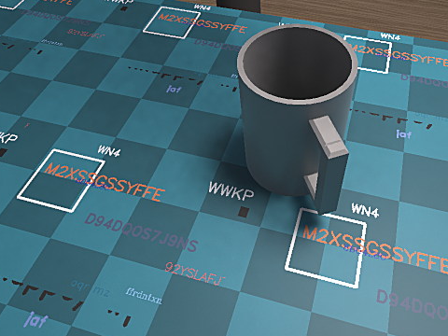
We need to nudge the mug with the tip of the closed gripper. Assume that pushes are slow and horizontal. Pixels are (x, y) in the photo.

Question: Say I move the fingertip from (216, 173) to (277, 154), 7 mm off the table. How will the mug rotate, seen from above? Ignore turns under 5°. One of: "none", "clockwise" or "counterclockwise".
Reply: clockwise
